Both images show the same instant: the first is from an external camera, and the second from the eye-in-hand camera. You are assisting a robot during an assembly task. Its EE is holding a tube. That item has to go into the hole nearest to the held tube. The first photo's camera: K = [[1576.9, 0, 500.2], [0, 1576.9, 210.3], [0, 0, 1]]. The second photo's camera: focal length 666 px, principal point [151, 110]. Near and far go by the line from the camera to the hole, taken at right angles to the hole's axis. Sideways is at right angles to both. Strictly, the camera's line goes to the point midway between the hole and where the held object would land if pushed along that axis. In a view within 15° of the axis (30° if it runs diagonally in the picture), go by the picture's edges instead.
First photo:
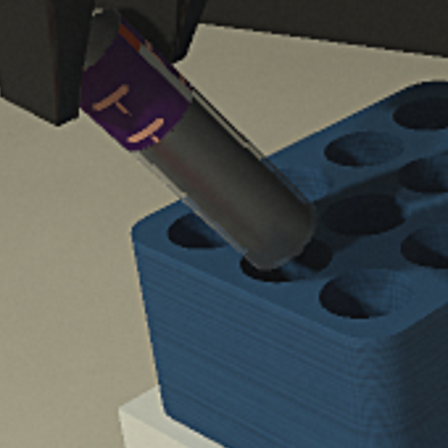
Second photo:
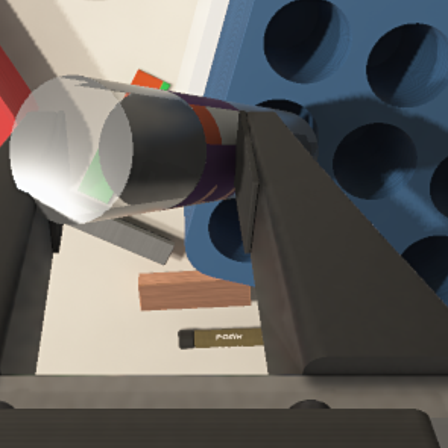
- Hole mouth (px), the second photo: [276, 138]
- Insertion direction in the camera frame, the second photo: [0.03, -0.31, 0.95]
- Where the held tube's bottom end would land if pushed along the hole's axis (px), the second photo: [276, 141]
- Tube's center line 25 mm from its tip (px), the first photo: [224, 178]

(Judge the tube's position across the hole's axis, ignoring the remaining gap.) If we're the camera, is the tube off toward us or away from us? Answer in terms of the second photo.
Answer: away from us

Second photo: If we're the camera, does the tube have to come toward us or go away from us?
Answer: toward us
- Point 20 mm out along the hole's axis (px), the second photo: [287, 165]
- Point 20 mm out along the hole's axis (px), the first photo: [277, 190]
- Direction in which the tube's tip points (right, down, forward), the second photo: [0.48, 0.05, 0.88]
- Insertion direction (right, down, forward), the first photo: [0.05, 0.88, 0.47]
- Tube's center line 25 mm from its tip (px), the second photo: [248, 149]
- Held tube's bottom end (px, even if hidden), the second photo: [279, 150]
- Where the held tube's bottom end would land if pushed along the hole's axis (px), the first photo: [289, 259]

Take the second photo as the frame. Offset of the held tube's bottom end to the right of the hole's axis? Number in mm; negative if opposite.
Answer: -0.3

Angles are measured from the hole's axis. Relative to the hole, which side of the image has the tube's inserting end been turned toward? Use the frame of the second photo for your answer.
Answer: Right

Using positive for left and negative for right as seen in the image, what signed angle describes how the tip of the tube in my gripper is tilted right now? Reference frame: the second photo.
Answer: -16°

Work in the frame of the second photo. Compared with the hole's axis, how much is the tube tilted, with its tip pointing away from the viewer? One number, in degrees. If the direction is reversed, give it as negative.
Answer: 30
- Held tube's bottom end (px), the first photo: [286, 237]
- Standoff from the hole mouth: 6.5 mm
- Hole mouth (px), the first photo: [286, 258]
